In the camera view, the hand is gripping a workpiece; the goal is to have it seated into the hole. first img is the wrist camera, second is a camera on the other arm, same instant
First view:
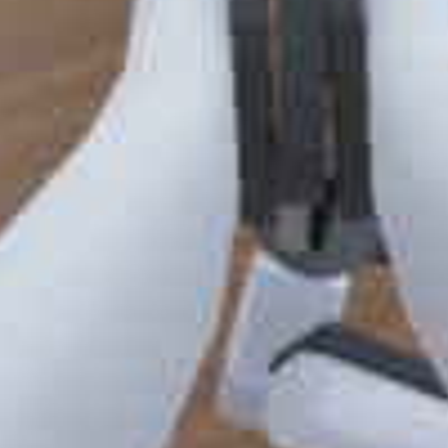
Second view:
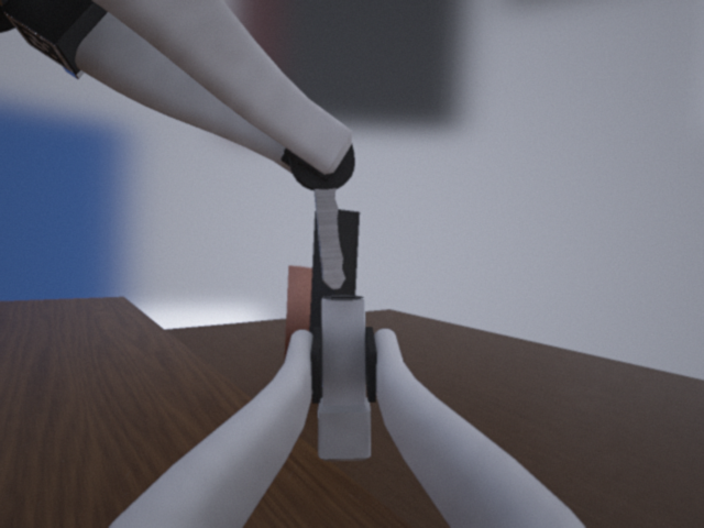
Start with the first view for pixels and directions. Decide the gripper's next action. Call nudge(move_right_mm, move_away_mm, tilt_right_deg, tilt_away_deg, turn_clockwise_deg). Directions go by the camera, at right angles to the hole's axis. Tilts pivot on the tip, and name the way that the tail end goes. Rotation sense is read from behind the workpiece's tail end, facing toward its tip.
nudge(2.3, 2.5, 3, 5, 15)

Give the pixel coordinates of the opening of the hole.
(317, 211)

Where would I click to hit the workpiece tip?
(291, 219)

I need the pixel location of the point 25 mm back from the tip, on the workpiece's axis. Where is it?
(295, 133)

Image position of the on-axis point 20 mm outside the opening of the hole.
(339, 129)

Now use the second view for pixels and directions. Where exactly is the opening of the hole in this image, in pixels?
(343, 297)

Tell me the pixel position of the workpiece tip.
(335, 288)

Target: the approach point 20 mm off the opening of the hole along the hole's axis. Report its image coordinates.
(342, 235)

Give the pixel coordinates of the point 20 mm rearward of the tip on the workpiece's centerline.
(329, 228)

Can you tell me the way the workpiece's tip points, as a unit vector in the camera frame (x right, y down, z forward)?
[0.10, 0.99, -0.01]

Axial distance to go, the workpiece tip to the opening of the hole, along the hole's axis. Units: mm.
2.7 mm

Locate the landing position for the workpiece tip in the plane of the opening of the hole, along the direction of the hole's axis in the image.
(335, 296)

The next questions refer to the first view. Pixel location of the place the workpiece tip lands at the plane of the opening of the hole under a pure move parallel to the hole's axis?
(289, 229)
